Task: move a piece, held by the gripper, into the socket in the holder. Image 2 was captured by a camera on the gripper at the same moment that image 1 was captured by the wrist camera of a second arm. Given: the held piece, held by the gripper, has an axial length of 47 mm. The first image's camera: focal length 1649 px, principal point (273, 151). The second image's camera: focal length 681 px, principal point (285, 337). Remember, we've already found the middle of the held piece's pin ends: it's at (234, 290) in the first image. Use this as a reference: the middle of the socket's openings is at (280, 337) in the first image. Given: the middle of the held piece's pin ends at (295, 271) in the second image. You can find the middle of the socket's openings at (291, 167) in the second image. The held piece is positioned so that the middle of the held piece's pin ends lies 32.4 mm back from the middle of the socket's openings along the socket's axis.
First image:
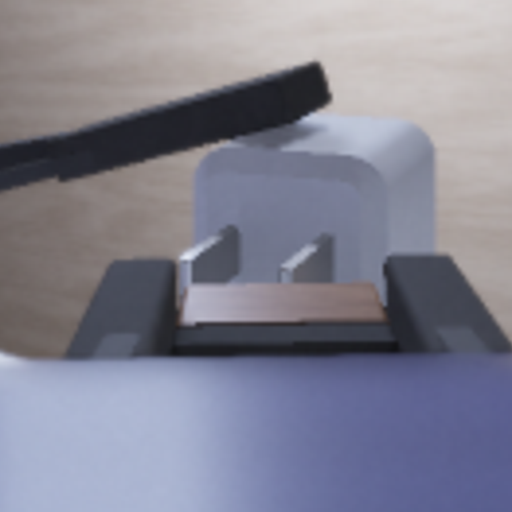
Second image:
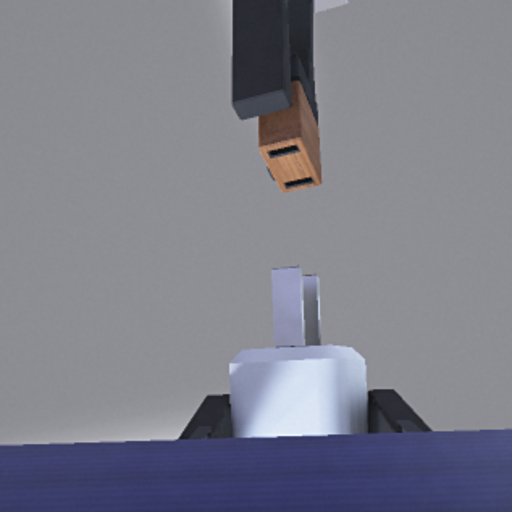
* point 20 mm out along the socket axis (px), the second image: (294, 236)
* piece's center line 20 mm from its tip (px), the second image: (299, 362)

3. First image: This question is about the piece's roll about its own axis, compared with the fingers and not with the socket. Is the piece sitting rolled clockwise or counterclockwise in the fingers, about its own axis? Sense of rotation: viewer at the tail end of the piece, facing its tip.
counterclockwise
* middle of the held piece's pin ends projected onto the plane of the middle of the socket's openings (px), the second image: (291, 153)
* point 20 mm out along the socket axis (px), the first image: (277, 297)
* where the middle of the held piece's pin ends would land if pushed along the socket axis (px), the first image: (230, 353)

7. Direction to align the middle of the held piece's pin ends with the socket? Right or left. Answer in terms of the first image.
right

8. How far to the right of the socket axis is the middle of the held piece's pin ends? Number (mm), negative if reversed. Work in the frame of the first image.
-5.0

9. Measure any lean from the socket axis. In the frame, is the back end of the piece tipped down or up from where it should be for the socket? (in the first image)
up

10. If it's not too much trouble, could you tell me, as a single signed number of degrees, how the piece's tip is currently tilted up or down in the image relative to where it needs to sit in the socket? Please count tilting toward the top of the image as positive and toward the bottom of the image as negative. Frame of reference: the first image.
-6°

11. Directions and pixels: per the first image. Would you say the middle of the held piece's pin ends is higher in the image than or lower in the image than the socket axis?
lower

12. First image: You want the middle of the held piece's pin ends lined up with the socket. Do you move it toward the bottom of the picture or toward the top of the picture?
up

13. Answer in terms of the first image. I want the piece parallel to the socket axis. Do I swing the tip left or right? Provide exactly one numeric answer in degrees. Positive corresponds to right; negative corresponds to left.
20

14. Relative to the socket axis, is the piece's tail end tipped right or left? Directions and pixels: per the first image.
right
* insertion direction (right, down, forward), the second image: [-0.03, -0.91, 0.42]
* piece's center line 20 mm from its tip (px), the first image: (289, 246)
